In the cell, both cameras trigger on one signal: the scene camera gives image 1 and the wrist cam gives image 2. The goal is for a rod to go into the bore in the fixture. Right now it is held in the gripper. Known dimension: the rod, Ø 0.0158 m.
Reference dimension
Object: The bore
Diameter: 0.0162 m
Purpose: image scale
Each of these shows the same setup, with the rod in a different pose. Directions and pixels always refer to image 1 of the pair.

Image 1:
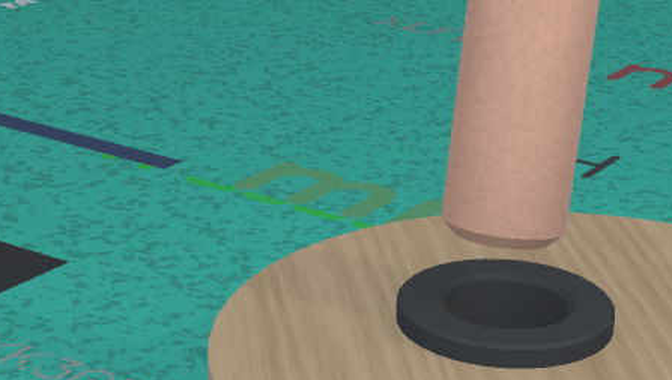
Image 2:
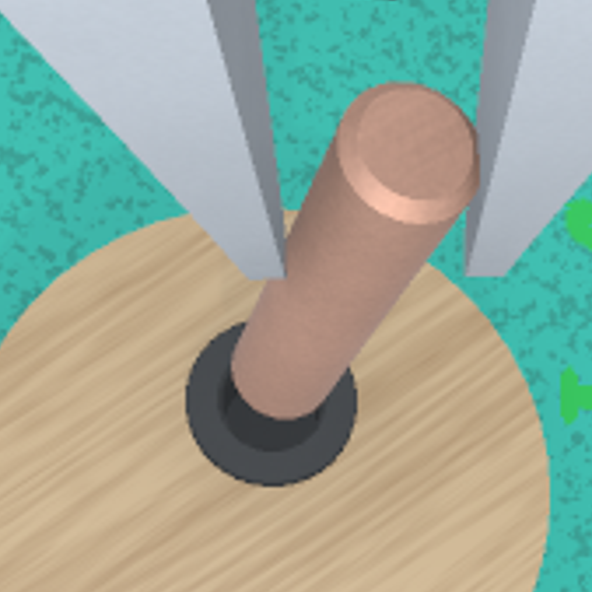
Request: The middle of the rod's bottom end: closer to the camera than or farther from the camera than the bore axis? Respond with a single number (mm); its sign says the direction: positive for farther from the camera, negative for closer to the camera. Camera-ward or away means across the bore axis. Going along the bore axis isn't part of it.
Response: +1.8

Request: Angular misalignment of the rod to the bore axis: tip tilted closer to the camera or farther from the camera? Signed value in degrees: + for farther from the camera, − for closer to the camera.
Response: -9

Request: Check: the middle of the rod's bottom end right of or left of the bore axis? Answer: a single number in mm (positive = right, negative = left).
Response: -1.2

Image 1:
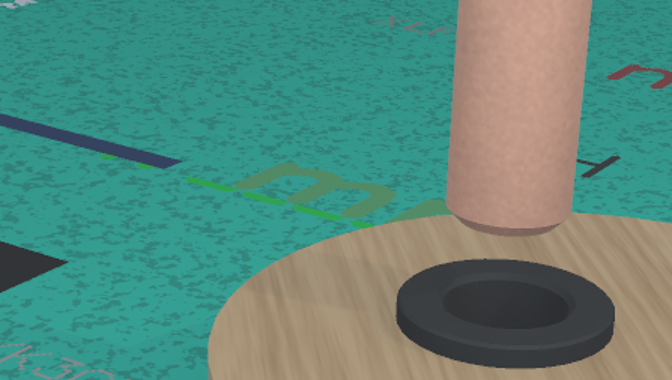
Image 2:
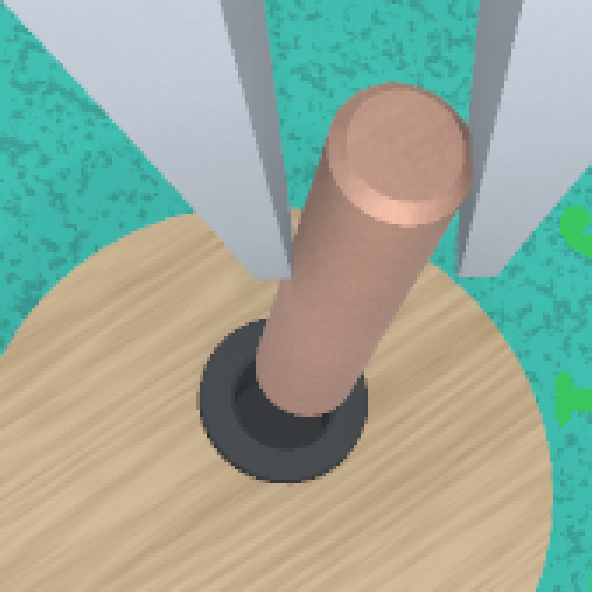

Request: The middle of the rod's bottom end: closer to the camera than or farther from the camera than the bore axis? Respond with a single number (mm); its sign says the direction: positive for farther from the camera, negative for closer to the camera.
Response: +2.5

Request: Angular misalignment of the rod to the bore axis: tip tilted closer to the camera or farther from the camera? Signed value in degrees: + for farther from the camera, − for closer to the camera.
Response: -2

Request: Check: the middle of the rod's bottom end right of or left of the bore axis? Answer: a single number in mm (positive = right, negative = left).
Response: -0.6

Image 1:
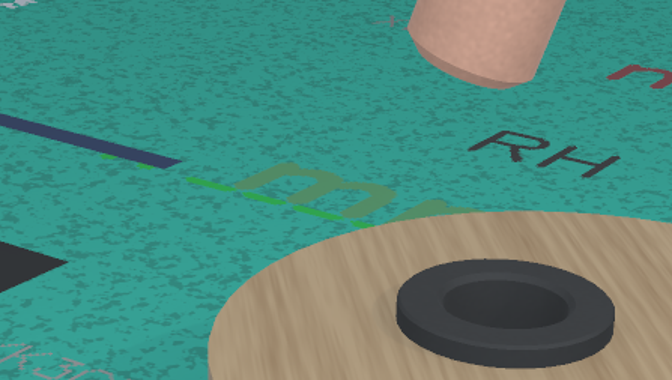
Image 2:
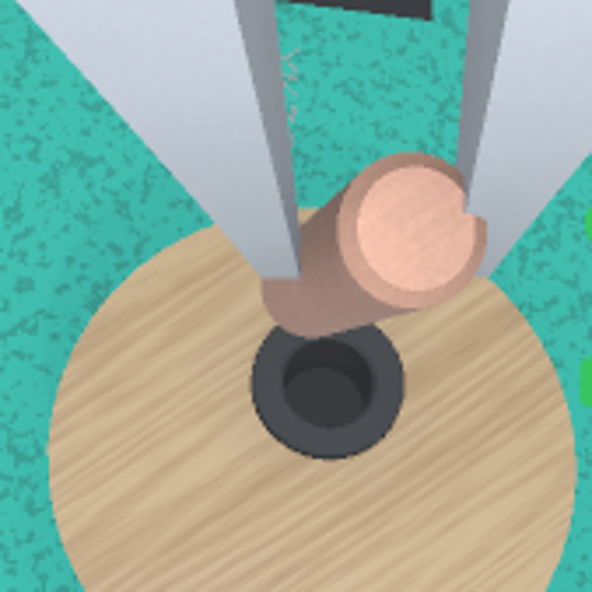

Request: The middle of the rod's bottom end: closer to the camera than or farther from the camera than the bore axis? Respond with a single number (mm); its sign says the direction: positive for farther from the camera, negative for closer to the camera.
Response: -3.2

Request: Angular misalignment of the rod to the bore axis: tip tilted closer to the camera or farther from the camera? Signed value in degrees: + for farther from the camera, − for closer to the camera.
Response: +3

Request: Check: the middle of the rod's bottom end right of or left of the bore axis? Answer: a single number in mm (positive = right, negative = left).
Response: -6.9

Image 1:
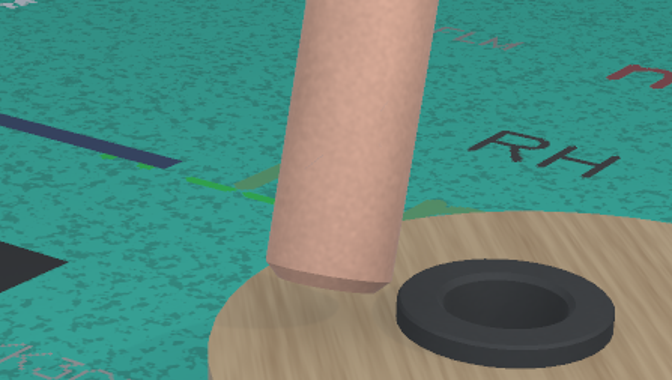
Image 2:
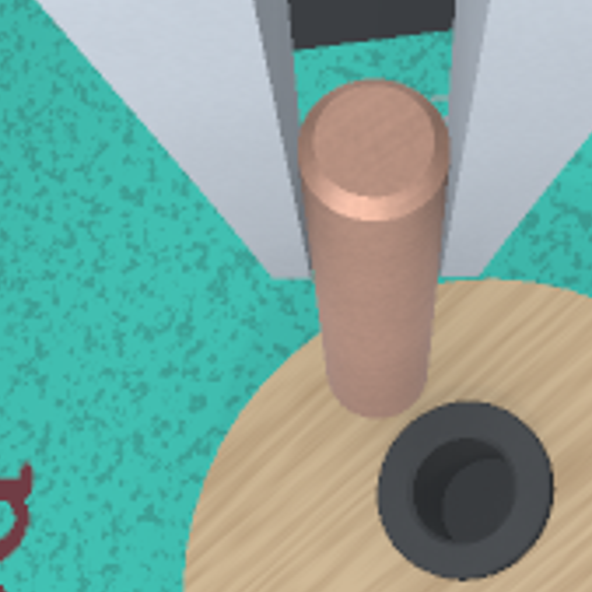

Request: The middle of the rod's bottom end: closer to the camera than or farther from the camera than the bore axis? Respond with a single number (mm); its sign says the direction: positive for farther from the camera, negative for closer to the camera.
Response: -3.1

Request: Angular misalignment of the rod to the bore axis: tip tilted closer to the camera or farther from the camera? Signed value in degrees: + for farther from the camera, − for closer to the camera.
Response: -18

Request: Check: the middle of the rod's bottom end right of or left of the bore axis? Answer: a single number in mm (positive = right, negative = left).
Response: -22.7

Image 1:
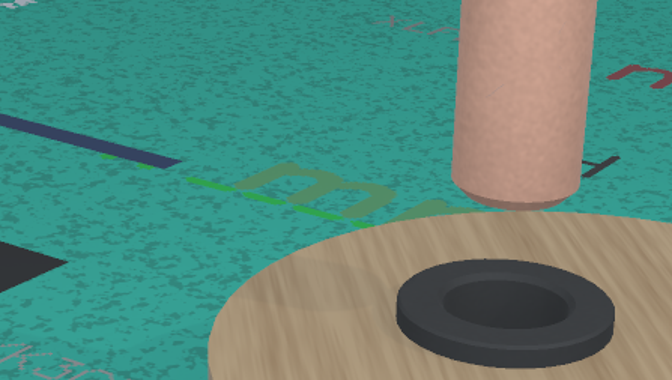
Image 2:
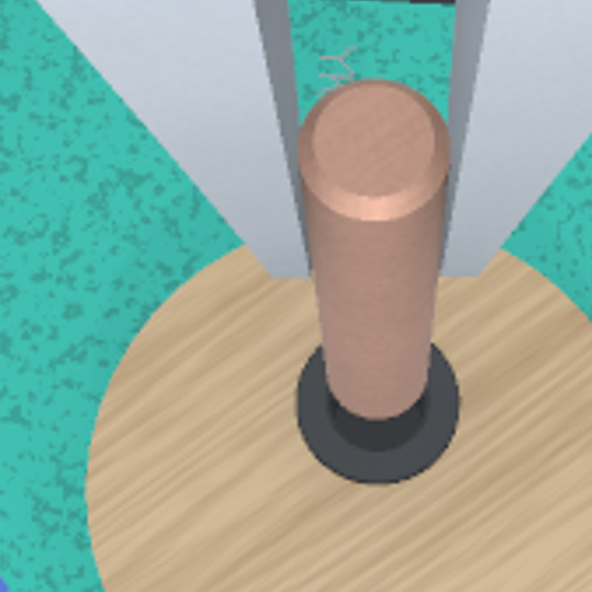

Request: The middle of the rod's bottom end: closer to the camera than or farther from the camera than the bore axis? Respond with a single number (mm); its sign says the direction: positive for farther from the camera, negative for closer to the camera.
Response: 0.0

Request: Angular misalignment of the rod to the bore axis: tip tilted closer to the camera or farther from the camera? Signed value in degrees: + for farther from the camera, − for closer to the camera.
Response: 0

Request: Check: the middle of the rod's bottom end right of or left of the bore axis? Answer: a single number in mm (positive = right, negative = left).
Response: 0.0

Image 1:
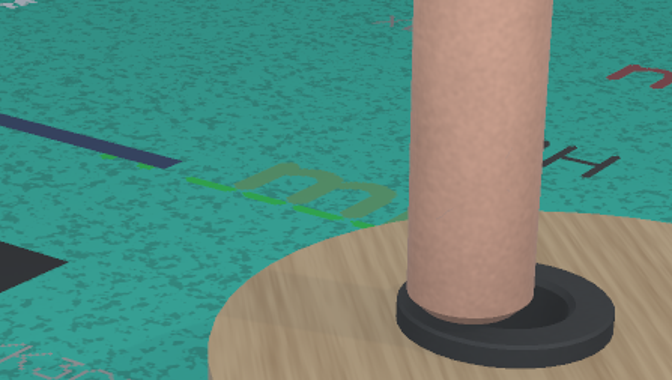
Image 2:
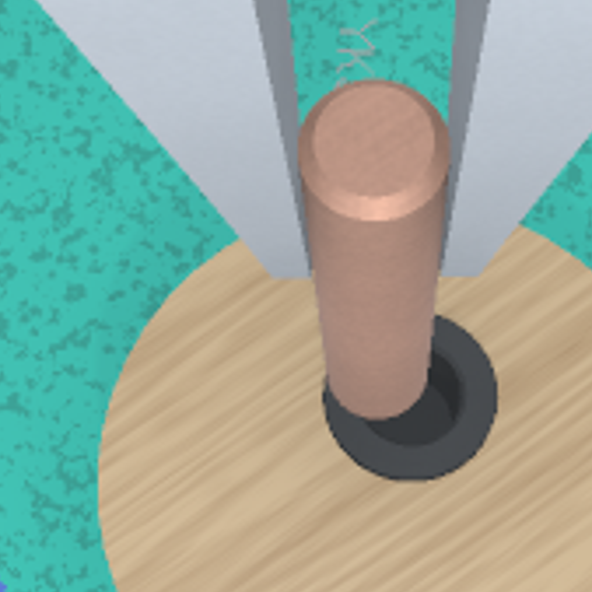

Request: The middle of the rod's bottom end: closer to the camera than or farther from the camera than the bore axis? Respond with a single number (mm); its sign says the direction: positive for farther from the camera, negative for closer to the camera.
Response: -3.9

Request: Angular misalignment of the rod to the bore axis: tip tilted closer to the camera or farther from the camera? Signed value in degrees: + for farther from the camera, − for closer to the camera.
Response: +3

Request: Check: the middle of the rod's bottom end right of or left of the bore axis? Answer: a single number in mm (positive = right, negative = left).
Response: -4.6
